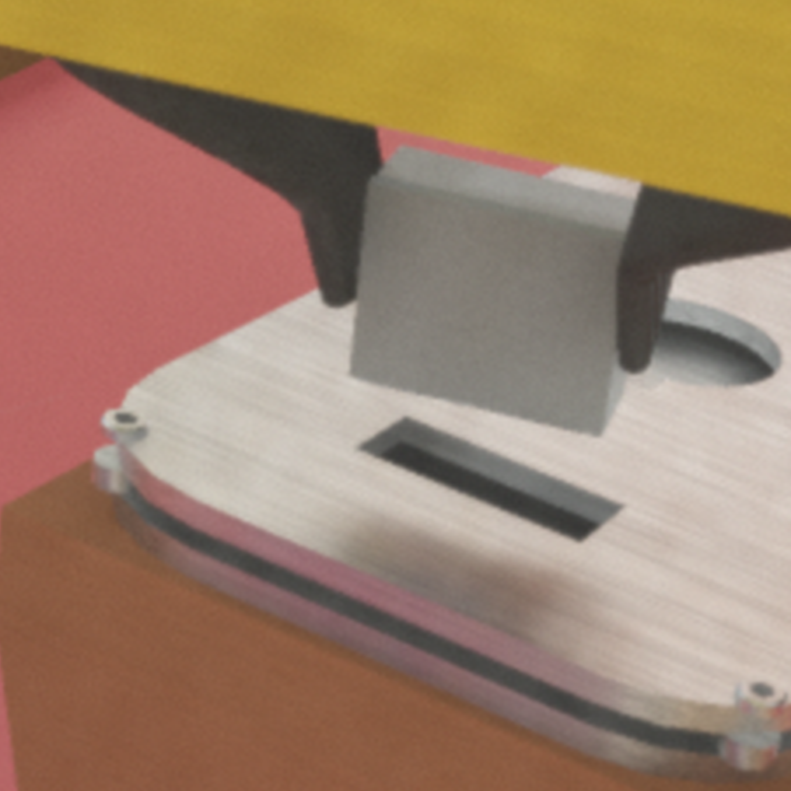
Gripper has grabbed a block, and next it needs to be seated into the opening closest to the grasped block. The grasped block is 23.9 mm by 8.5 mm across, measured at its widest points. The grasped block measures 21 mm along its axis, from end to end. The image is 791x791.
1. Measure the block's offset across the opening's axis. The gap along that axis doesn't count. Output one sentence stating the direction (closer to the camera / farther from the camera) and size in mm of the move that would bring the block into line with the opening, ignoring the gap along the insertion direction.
Move it 3.2 mm farther from the camera.

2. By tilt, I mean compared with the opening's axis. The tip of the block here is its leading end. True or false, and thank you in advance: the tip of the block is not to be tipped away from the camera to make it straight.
True

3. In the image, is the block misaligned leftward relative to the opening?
Yes

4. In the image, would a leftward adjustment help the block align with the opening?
No

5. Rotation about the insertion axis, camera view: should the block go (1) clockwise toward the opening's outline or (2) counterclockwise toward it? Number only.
1

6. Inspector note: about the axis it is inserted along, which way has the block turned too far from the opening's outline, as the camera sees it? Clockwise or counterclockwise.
counterclockwise

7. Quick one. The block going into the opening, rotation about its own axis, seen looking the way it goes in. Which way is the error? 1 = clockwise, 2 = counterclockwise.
2

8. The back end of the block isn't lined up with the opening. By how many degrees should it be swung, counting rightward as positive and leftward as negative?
+2°

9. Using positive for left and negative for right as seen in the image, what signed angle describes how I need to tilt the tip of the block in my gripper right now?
2°

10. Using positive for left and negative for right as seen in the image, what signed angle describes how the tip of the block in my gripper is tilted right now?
-2°
